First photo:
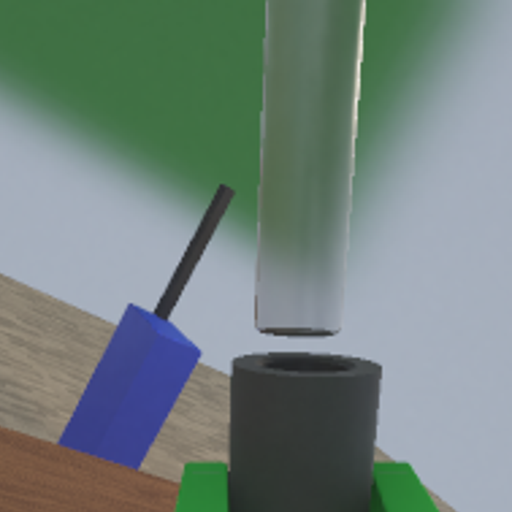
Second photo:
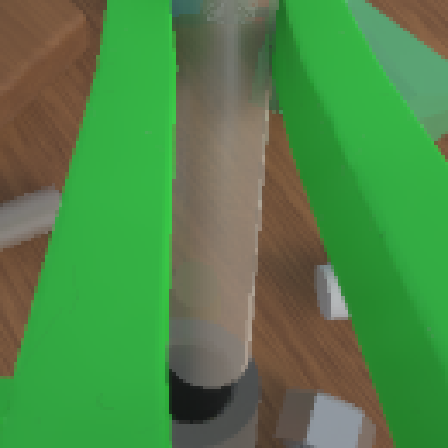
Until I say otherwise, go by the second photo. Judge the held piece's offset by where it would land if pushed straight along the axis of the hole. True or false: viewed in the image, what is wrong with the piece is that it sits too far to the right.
True
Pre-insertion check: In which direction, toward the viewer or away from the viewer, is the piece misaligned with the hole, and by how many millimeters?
Away from the viewer, 2.5 mm
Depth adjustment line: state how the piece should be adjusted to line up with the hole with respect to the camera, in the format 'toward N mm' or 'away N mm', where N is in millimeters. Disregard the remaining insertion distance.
toward 2.5 mm
